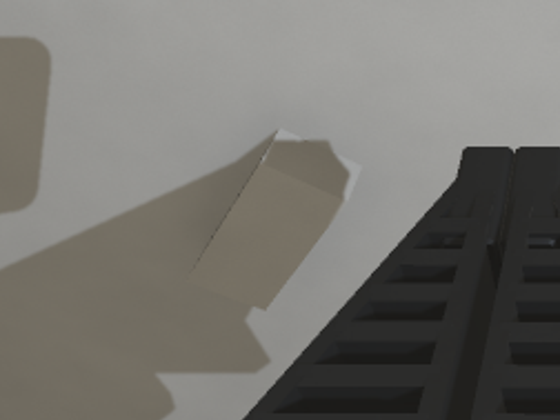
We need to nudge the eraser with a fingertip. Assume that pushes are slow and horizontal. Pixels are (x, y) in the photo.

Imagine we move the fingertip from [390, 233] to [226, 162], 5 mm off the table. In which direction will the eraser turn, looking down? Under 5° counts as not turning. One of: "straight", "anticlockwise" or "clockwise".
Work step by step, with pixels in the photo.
In the photo, it goes mostly left.
The center of mass is at [272, 224].
The push's line passes above the center of mass.
Pushing left, above the center of mass, turns it counterclockwise.
Answer: anticlockwise
